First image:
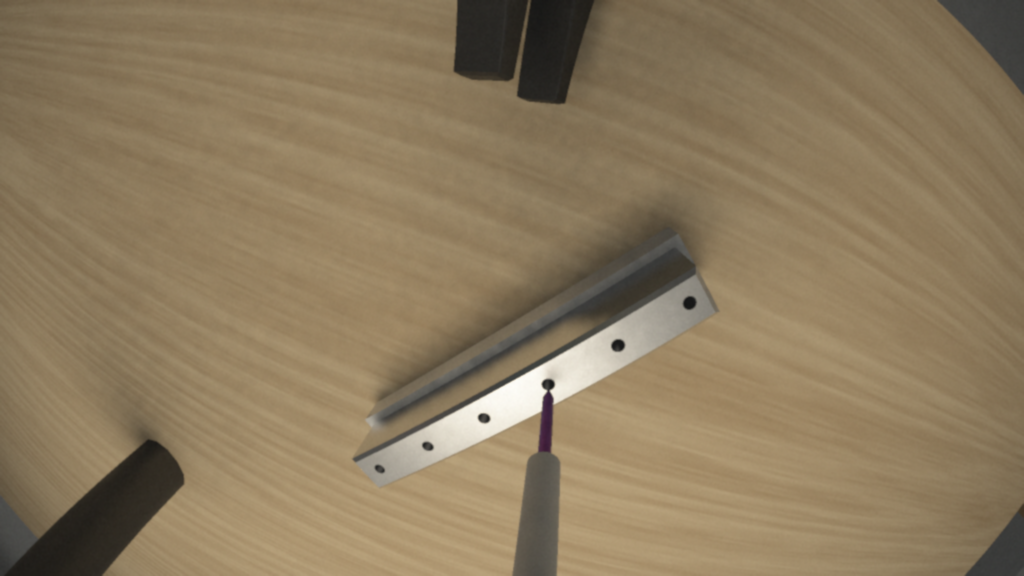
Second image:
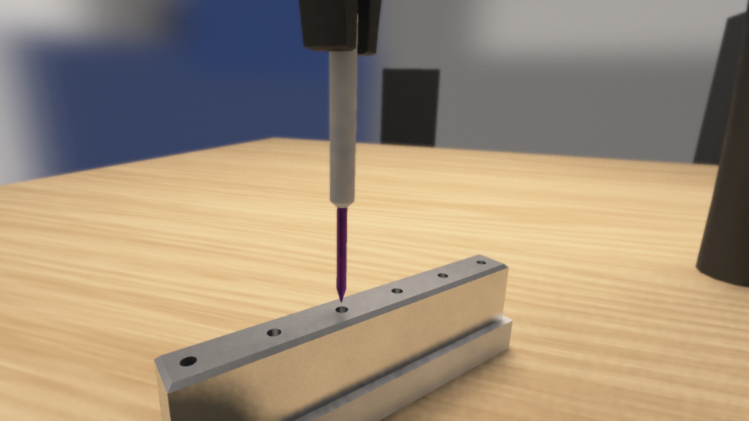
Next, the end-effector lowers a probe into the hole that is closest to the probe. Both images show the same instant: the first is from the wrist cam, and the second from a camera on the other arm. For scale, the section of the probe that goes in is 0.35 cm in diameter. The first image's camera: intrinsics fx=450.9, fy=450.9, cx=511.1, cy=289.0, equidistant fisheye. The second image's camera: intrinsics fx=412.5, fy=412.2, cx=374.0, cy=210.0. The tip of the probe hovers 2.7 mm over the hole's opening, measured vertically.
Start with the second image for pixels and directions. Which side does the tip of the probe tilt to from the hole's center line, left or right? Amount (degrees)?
0°
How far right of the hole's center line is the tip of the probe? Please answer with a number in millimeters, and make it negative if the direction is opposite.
0
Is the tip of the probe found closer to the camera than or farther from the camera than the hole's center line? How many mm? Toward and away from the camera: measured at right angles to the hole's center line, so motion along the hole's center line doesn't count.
0 mm
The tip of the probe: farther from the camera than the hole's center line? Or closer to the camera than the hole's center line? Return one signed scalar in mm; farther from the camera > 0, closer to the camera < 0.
0
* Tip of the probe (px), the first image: [548, 390]
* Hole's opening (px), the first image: [548, 384]
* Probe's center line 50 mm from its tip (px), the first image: [540, 501]
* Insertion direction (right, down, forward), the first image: [0.10, -0.30, 0.95]
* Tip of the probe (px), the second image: [341, 302]
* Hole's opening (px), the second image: [341, 309]
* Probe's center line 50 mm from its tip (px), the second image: [342, 160]
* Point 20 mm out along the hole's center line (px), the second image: [342, 256]
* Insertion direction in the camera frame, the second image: [-0.03, 0.96, 0.27]
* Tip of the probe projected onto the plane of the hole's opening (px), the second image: [341, 309]
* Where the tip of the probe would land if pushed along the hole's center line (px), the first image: [549, 385]
